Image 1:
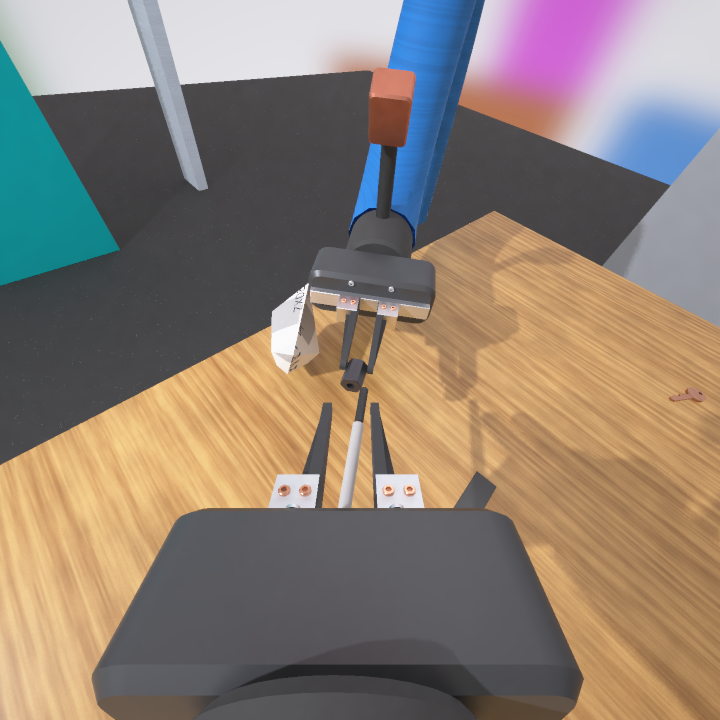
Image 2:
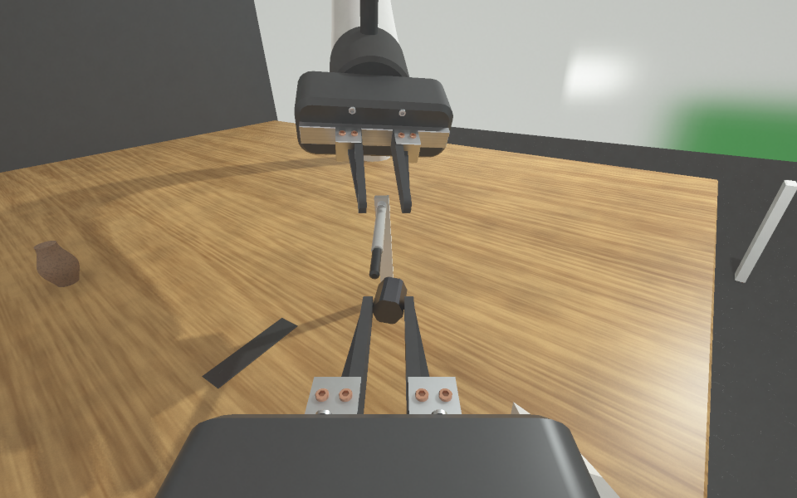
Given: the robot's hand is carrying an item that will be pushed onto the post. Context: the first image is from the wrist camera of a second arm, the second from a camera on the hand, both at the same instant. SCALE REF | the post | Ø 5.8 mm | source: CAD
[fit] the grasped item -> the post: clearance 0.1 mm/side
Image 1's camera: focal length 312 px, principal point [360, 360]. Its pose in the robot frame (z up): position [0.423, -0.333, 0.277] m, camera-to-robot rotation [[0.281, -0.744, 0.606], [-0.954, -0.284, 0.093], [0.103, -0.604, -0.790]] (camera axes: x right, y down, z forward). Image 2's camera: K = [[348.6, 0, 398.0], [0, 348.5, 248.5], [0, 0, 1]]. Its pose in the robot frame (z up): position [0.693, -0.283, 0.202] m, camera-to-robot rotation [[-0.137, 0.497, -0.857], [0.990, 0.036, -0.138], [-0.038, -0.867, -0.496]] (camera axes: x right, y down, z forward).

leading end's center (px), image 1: [350, 385]
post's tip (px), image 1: [364, 388]
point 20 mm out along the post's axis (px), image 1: [368, 365]
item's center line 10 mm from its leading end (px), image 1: [354, 375]
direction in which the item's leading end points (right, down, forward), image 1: [-0.26, 0.74, -0.62]
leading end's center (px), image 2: [392, 288]
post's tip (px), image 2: [374, 276]
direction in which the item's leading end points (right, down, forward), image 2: [0.12, -0.51, 0.85]
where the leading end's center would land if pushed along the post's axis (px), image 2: [392, 284]
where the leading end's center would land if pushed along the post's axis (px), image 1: [349, 390]
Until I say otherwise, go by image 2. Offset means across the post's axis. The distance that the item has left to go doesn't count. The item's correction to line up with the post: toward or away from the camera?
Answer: Toward
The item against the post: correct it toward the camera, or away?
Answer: toward the camera
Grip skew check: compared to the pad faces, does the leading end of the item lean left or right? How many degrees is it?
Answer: 7° right
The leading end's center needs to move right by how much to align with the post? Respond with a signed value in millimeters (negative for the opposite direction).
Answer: -10.4
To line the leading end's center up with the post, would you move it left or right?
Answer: left
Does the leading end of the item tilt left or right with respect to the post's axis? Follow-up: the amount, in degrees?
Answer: 7° right
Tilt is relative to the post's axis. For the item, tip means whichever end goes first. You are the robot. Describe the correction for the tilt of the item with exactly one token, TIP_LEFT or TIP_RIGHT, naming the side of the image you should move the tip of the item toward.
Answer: TIP_LEFT
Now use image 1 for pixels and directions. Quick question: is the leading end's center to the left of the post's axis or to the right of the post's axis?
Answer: left
